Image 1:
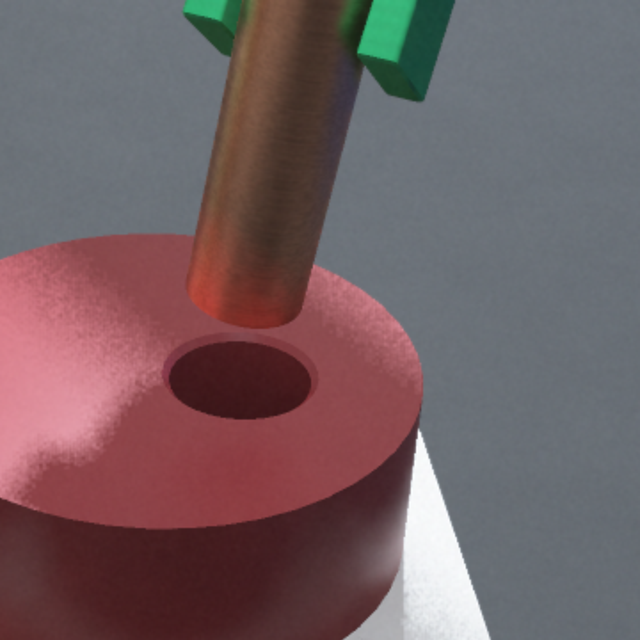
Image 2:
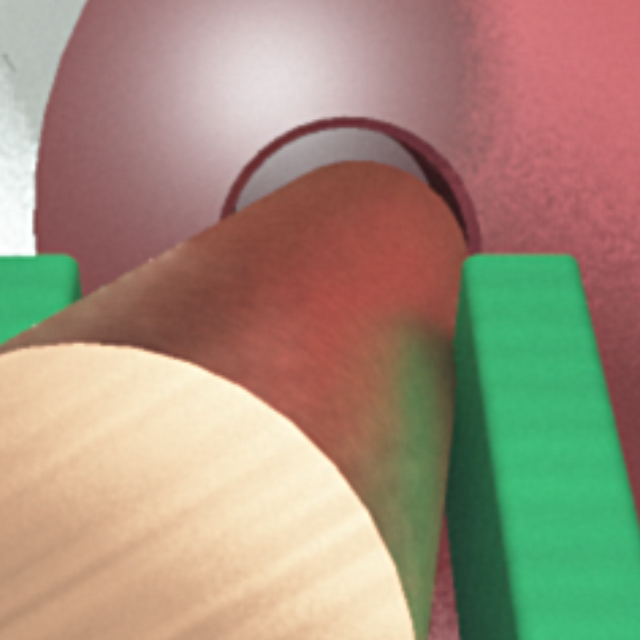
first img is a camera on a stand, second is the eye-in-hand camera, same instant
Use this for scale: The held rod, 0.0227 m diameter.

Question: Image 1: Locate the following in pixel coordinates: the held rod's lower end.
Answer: [244, 292]
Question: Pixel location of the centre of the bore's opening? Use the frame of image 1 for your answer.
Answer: [240, 374]
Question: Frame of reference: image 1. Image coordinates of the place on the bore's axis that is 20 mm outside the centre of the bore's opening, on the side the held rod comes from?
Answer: [244, 286]
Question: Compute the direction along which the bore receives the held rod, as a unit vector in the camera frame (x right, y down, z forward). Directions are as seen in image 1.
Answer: [-0.06, 0.78, 0.62]
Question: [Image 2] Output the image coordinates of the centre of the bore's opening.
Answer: [348, 250]
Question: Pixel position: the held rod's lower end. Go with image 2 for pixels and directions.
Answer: [358, 270]
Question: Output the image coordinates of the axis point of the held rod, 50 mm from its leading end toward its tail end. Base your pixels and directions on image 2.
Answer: [288, 375]
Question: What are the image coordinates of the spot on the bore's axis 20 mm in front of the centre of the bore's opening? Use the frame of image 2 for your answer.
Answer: [359, 273]
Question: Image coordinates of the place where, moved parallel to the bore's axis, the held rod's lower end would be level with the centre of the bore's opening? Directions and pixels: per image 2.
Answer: [348, 250]
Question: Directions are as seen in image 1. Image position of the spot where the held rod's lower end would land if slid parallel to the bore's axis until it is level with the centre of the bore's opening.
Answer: [240, 374]
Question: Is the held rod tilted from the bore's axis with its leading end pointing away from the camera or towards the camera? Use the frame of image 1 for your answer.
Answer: Away
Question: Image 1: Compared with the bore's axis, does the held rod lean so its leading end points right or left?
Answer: Left
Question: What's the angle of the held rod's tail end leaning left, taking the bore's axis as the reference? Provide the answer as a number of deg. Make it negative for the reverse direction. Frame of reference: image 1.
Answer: -9
